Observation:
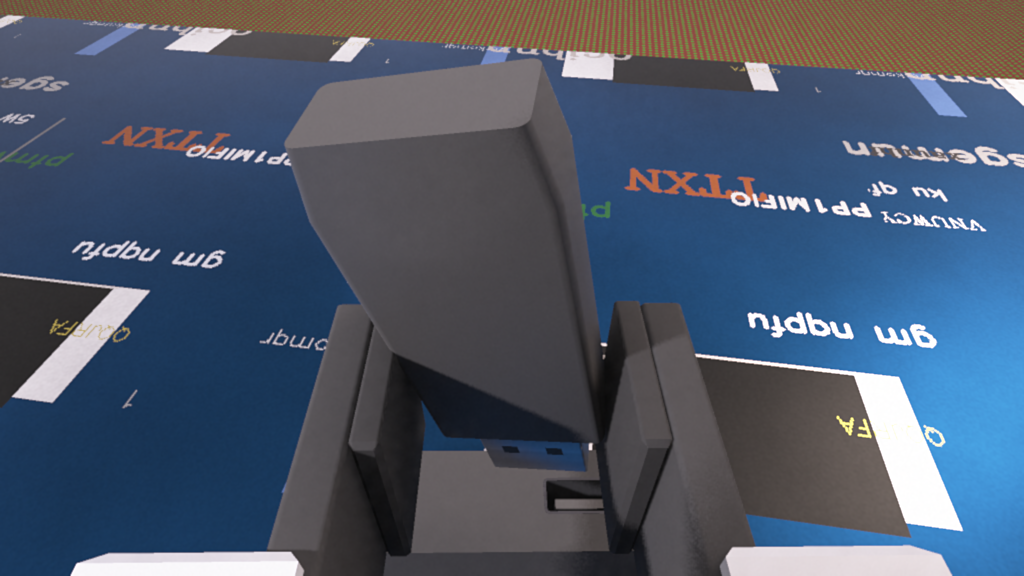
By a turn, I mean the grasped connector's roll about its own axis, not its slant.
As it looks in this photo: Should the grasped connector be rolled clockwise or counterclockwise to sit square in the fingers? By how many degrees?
9° counterclockwise
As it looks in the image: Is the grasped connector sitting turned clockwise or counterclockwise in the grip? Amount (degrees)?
9° clockwise
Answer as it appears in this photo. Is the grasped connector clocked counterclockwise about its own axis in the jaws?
no
